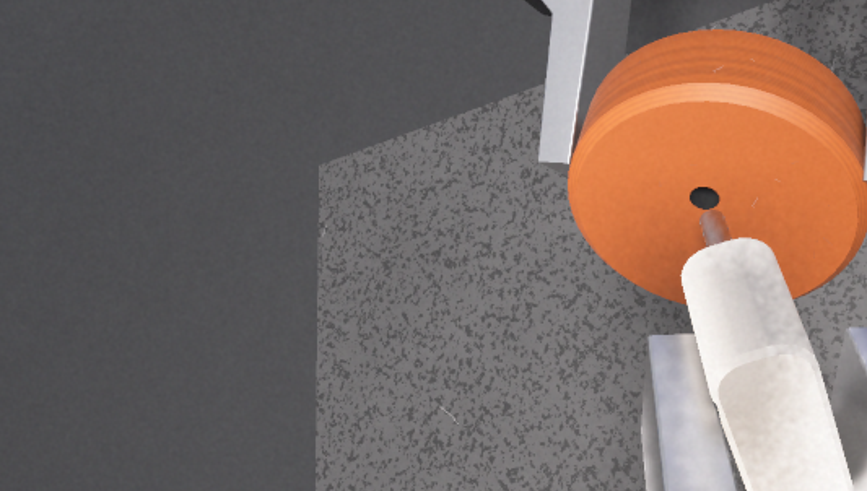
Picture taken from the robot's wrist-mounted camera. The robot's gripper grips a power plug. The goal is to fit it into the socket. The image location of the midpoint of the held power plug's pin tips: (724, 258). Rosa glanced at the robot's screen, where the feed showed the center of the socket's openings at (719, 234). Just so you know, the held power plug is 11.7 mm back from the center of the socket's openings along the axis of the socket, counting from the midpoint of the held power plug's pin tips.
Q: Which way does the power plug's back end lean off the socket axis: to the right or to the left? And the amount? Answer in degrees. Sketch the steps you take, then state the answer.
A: Leading end at (724, 258)
30 mm back along its center line: (765, 382)
If it were straight, that would be at (707, 395)
The difference has a component of 55.2 px to the right
At about 6.69 px/mm, that's 55.2 / 6.69 = 8.3 mm
Its back end leans asin(8.3 / 30) = 16° that way, so its leading end points to the left
Answer: Right, 16°

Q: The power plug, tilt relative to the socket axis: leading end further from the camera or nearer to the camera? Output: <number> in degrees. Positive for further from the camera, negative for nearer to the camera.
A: 7

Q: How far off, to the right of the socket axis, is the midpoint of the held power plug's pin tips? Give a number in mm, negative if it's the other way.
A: 1.6

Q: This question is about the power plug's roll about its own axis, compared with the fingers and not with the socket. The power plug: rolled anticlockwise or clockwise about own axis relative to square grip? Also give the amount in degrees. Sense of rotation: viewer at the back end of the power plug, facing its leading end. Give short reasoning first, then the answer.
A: Across its leading end, its midline runs from (713, 261) to (735, 254)
Square in the fingers, that would run from (713, 258) to (736, 258)
So it's rolled about 19° anticlockwise
Answer: Anticlockwise, 19°

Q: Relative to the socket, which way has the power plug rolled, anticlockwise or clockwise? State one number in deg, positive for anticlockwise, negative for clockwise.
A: -3

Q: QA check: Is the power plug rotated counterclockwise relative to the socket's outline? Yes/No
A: No

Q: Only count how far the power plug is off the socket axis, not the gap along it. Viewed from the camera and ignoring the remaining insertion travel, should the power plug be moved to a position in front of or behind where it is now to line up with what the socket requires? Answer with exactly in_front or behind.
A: behind

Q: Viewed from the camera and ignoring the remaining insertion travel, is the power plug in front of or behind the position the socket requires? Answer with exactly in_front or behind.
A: in_front
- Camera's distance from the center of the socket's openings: 18.5 cm
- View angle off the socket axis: 44°
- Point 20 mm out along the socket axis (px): (708, 312)
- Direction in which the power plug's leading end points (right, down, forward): [-0.06, -0.52, 0.85]
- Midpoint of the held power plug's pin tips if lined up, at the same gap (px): (713, 278)
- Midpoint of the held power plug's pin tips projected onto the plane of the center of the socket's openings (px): (730, 214)
